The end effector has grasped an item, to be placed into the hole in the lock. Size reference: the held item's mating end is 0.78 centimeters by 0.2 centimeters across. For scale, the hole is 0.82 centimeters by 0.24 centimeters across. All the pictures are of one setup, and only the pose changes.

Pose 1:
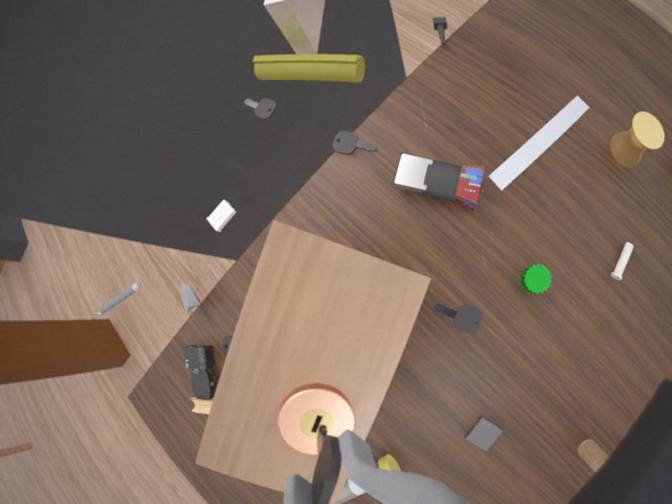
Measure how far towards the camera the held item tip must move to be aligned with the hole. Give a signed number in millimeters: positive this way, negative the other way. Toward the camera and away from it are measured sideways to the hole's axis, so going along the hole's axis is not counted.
+0.7
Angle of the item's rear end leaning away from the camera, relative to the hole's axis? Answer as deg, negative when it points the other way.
-1
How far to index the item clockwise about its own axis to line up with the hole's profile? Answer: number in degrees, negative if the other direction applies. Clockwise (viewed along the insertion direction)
+4
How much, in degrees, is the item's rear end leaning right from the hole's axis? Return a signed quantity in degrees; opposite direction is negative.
-1
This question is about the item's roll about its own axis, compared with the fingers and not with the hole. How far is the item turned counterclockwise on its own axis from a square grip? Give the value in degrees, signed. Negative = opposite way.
+28
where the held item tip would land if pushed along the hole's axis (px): (321, 425)

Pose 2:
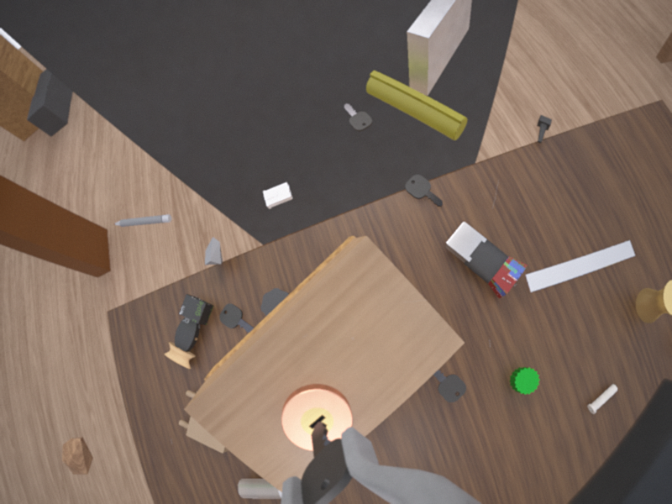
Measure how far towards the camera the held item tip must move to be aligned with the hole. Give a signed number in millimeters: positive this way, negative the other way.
-5.1
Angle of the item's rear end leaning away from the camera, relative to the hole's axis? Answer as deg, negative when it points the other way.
+4
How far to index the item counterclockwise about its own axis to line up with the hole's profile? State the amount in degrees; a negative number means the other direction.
-7
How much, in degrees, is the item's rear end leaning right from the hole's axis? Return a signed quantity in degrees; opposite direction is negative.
+2
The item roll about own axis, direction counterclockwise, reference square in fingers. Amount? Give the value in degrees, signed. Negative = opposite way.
+5
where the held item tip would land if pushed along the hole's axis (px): (317, 411)

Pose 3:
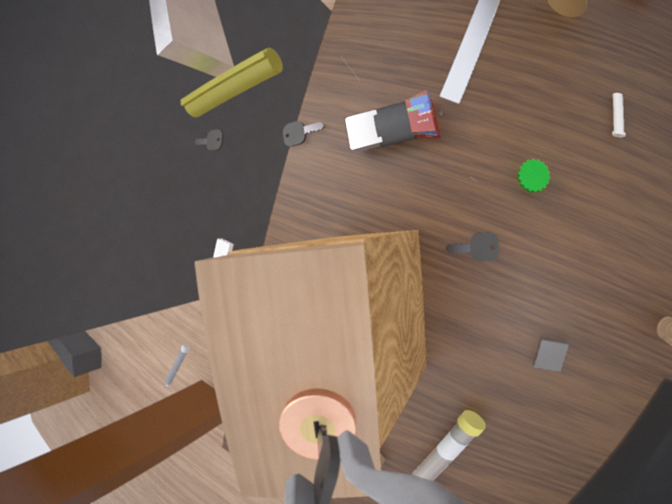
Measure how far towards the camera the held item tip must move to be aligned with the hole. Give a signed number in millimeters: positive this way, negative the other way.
-1.5
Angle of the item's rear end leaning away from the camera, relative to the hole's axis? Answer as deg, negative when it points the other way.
-4
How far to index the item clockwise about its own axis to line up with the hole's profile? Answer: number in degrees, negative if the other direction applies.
-19
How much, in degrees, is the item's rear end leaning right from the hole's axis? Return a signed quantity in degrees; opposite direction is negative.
+7
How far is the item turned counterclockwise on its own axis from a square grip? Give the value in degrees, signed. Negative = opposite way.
+31
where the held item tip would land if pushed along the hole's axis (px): (321, 427)

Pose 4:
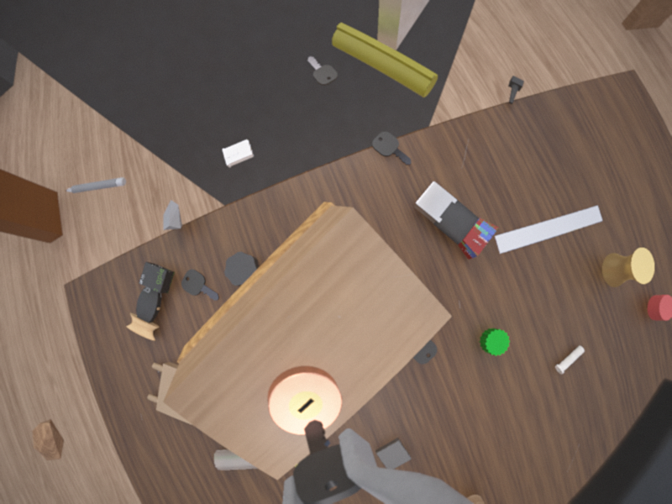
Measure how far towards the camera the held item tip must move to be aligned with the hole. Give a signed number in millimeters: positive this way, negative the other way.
+1.4
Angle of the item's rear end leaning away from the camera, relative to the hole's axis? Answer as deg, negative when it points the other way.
0
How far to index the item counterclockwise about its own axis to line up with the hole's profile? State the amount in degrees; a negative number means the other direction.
+23
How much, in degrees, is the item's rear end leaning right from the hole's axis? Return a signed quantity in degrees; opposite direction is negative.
0
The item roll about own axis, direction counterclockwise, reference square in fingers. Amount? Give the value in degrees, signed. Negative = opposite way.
-23
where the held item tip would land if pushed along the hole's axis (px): (308, 408)

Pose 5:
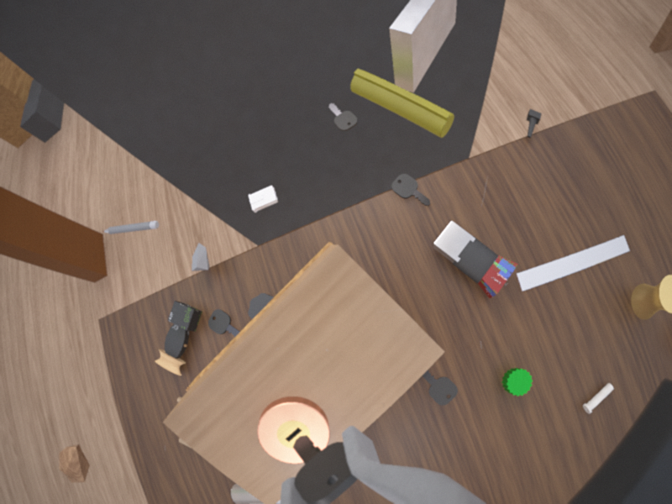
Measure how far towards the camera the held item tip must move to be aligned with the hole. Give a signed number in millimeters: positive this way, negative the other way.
-4.0
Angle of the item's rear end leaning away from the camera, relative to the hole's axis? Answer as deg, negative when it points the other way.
-8
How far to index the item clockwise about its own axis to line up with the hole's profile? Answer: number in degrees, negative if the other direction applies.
-9
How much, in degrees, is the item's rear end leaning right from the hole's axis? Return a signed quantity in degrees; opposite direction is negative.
+17
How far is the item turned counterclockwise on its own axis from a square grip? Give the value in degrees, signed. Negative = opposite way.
-10
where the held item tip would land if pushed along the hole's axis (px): (299, 426)

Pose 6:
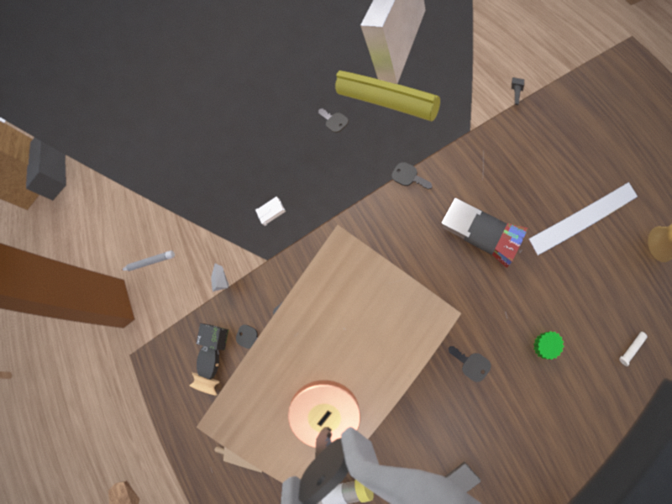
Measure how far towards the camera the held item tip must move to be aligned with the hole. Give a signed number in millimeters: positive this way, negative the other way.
0.0
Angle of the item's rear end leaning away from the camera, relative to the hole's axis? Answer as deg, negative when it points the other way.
0
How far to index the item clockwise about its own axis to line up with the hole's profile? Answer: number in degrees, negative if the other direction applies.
-5
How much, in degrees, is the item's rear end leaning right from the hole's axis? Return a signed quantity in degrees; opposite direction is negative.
0
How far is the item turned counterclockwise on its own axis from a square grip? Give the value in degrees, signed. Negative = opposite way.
+4
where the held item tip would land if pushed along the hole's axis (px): (324, 418)

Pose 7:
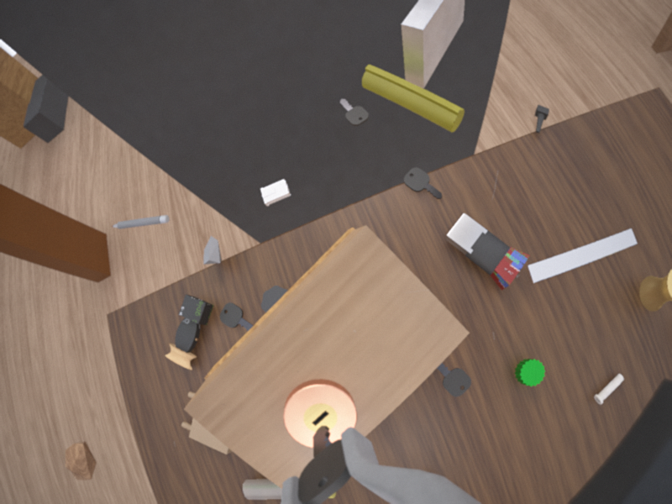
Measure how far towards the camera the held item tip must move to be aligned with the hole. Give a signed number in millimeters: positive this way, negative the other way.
0.0
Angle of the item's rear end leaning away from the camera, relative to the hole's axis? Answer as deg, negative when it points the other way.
0
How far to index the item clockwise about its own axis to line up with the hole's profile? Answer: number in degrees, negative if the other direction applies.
0
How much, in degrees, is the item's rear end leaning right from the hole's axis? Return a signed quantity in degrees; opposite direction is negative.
0
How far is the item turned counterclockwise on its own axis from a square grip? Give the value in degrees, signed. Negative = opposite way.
0
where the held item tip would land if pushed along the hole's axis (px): (320, 418)

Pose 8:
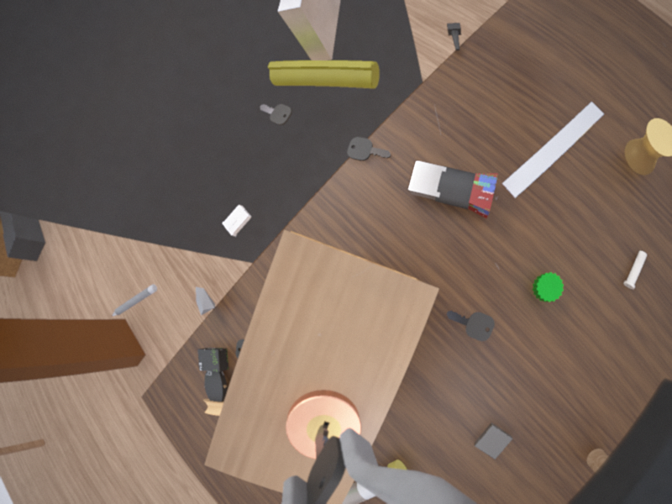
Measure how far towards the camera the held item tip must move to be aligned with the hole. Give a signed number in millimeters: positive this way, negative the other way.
-3.1
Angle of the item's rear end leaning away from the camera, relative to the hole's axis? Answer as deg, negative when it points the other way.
0
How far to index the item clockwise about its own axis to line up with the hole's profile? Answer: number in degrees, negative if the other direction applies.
-6
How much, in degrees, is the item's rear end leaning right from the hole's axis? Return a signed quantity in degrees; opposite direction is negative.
+2
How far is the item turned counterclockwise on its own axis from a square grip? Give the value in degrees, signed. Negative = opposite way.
+18
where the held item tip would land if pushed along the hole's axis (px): (321, 423)
